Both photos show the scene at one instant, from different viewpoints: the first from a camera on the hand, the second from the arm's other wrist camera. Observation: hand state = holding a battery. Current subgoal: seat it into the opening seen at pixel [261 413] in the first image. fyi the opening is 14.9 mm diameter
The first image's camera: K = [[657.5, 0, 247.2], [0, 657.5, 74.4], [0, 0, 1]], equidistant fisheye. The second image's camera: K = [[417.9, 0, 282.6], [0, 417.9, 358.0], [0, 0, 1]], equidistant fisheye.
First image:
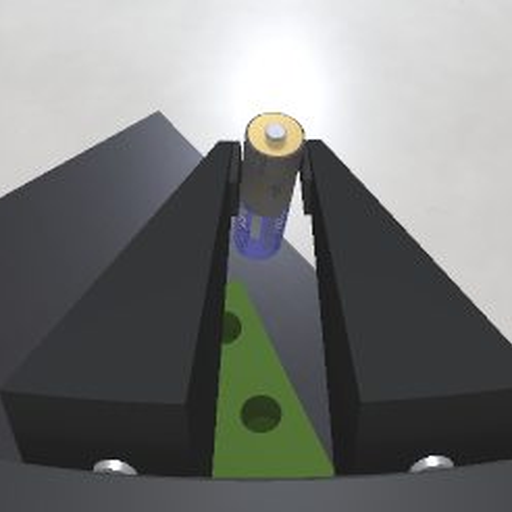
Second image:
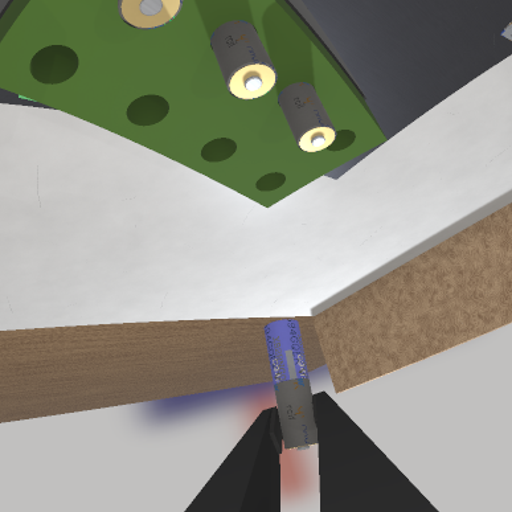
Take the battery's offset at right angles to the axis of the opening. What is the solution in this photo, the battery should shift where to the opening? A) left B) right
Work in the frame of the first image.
A
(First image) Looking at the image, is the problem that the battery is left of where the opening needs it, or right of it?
It's right of it.
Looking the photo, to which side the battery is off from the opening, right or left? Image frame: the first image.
Right
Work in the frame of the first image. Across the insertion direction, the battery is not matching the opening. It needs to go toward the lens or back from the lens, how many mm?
Toward the lens, 31.6 mm.
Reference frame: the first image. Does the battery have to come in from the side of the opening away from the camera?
Yes
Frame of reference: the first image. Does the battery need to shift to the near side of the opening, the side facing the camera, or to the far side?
near
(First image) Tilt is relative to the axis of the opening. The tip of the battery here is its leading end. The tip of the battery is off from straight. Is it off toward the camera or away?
away
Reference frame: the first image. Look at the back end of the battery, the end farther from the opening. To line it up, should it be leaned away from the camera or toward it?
Away
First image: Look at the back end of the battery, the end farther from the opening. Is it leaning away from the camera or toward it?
Toward it
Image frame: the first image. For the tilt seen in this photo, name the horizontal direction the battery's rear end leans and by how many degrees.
Right, 6°
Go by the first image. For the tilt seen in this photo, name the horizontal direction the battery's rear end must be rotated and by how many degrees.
Left, 6°
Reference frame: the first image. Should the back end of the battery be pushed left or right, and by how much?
Left, 6°
